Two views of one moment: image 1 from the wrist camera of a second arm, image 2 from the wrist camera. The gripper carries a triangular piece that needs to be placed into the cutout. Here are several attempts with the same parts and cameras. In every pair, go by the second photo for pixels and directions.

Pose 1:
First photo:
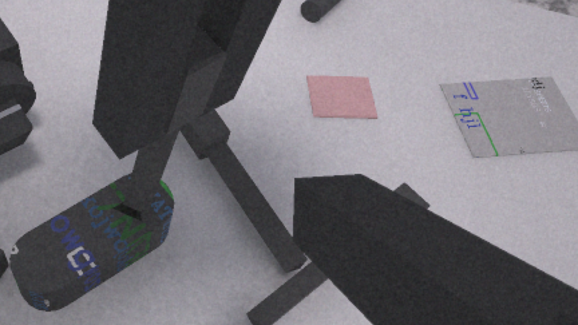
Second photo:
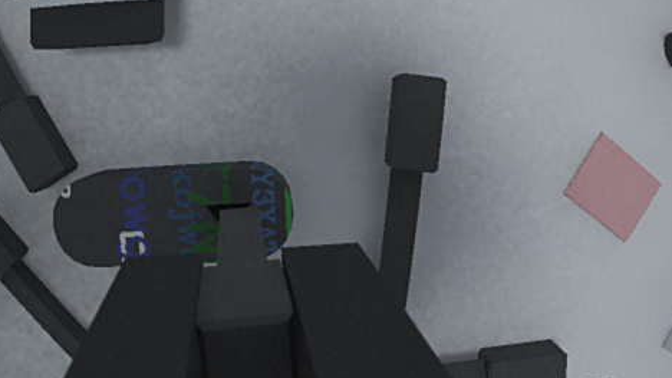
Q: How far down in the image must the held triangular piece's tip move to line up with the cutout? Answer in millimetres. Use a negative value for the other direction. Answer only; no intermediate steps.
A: 0

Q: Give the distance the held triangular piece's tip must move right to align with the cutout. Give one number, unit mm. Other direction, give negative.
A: -3

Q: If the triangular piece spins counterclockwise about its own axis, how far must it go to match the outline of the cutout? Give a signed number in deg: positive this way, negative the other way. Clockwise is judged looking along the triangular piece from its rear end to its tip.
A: -3

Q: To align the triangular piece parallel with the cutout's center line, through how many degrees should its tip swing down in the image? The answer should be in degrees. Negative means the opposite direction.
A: 3

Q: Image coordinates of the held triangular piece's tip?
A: (239, 218)

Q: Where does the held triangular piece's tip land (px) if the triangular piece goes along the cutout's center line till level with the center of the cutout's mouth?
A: (239, 218)

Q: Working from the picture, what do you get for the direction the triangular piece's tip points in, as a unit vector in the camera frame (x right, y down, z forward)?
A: [-0.06, -0.26, 0.96]

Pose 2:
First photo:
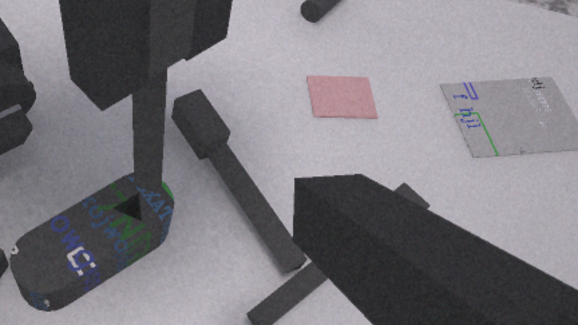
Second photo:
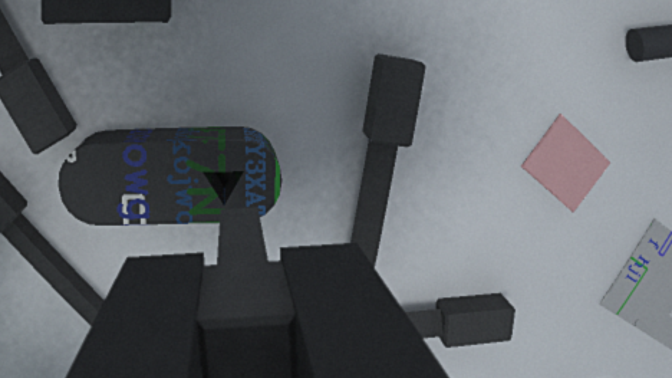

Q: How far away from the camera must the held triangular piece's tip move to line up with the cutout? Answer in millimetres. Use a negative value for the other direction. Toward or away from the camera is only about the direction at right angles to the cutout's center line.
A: -4

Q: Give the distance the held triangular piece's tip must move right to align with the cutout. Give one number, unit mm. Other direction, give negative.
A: -4

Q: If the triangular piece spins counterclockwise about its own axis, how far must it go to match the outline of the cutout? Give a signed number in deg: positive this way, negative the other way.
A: -2

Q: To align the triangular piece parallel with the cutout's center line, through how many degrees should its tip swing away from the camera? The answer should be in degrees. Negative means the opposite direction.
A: -5

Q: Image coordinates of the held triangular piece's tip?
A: (239, 218)

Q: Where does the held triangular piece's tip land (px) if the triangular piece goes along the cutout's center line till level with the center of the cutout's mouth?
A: (238, 196)

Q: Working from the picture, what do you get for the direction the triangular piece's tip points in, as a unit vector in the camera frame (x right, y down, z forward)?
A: [-0.06, -0.26, 0.96]

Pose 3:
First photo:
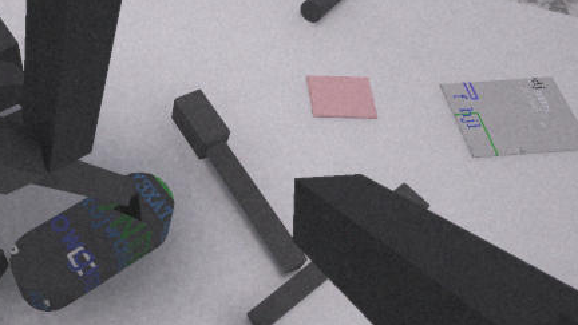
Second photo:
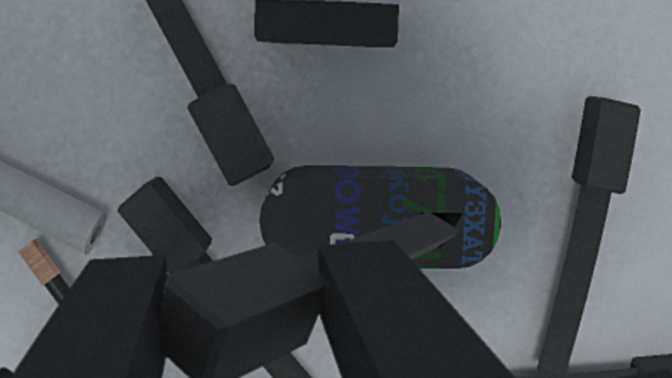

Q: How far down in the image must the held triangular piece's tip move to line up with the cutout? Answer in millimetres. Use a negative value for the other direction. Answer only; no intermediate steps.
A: 1

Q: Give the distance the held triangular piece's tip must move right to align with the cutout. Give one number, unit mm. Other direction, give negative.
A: 2

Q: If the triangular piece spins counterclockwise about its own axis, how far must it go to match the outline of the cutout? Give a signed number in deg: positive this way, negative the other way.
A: 22

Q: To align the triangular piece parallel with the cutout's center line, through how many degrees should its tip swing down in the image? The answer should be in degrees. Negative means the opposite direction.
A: 0

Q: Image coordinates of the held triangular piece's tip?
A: (440, 231)

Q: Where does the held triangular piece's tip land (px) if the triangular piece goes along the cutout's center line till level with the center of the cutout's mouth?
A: (433, 219)

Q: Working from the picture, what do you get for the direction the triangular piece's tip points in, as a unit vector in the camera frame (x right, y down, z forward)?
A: [0.64, -0.19, 0.75]

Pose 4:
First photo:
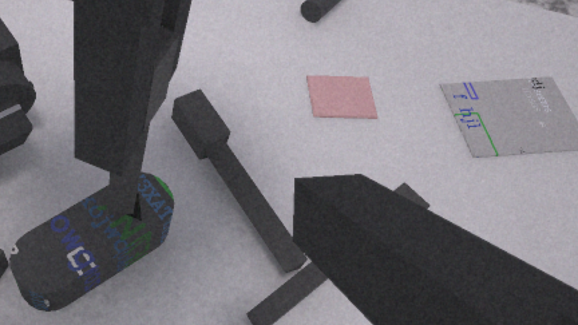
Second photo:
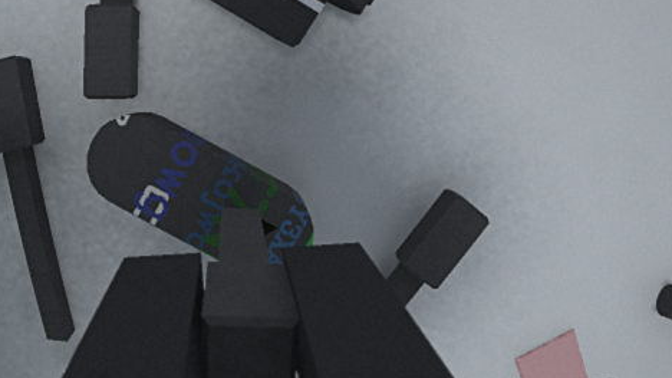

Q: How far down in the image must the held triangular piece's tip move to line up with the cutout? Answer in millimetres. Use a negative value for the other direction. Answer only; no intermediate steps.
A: 3

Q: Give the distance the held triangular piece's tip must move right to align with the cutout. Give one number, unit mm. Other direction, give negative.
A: 3

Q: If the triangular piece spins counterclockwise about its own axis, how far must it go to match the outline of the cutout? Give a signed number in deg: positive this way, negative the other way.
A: -26

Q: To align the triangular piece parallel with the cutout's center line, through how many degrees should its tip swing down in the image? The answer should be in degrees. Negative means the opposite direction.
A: 2

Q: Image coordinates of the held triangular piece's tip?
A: (239, 218)

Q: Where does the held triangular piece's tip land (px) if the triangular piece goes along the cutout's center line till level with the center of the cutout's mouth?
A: (240, 216)

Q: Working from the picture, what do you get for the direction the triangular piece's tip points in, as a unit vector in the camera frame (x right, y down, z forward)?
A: [-0.06, -0.26, 0.96]

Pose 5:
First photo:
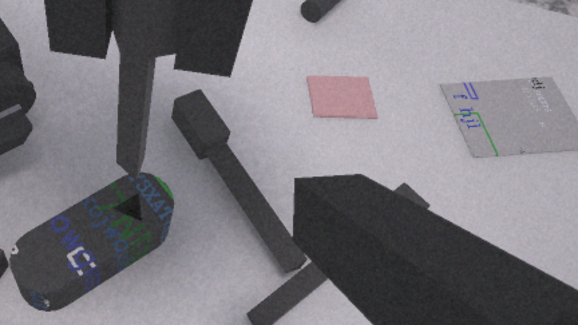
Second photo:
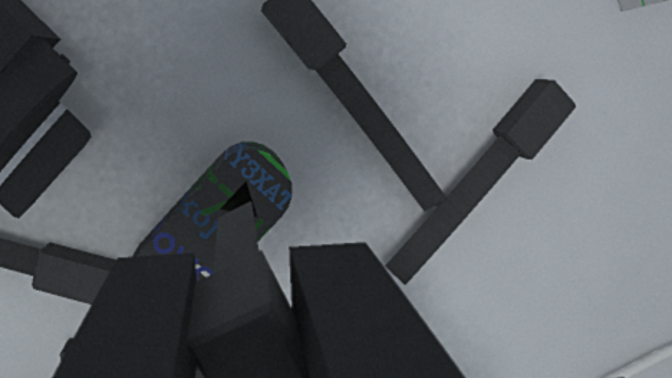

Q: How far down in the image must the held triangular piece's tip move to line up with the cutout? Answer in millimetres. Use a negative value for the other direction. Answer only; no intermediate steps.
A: 1

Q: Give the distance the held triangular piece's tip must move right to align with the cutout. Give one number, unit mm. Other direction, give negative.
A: 1

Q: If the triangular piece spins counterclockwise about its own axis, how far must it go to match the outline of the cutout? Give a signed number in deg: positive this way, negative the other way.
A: 21

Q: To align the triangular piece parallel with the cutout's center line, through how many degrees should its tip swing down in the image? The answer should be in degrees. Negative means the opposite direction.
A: 0

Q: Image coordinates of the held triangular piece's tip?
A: (239, 218)

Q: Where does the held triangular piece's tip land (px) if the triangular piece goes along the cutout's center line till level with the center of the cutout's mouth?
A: (238, 198)

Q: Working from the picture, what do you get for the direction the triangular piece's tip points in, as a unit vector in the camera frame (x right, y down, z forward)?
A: [-0.06, -0.26, 0.96]

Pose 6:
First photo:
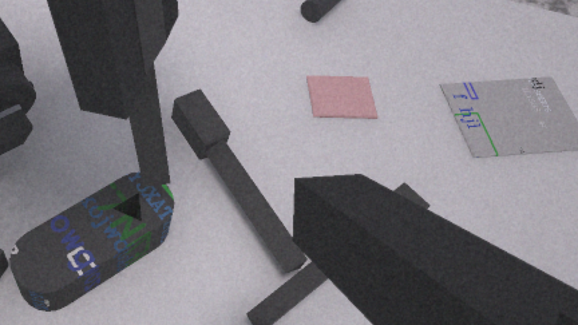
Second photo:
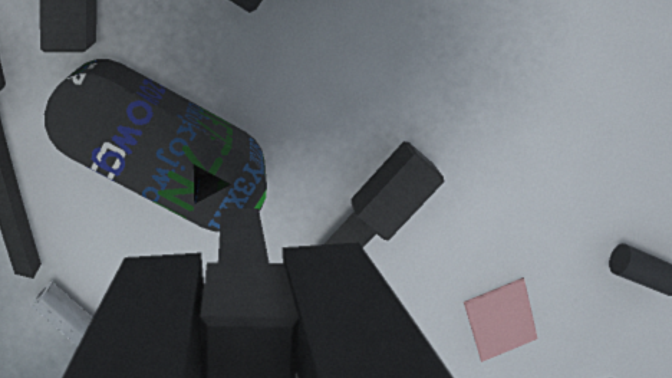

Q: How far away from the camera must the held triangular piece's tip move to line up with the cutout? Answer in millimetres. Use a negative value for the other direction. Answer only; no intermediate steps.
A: -5

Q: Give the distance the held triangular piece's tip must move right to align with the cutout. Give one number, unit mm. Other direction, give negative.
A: -10

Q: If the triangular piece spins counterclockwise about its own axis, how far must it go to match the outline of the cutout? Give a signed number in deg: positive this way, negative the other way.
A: -29

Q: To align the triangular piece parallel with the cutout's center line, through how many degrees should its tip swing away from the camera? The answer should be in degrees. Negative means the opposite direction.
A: -12

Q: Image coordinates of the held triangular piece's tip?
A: (239, 218)

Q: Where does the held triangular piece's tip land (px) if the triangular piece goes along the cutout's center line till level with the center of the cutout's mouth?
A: (239, 202)

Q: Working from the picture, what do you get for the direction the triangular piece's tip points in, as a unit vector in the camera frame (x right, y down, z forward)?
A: [-0.06, -0.26, 0.96]
